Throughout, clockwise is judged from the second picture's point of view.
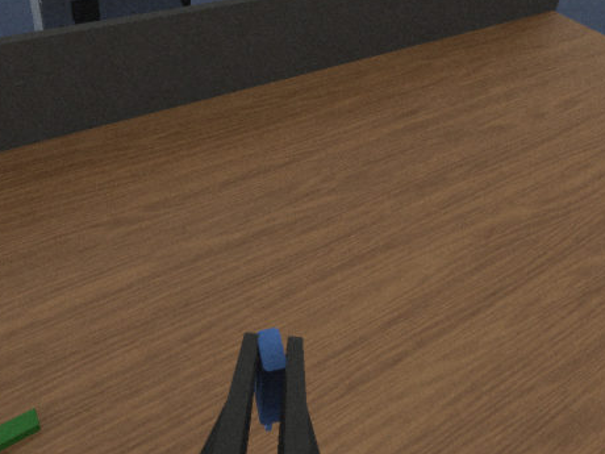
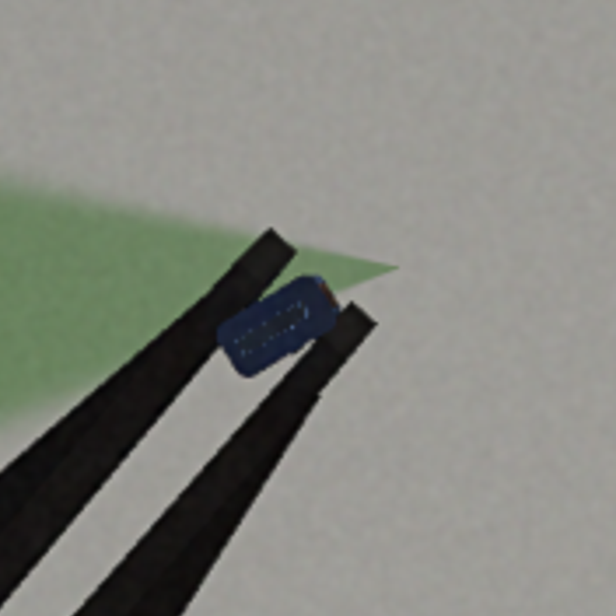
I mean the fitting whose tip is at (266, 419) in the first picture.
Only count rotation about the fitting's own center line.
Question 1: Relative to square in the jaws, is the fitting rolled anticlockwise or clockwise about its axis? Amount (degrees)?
16.8° clockwise

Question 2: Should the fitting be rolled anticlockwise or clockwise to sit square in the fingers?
Anticlockwise

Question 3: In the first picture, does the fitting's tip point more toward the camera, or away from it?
Away

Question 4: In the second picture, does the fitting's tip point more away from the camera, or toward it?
Toward
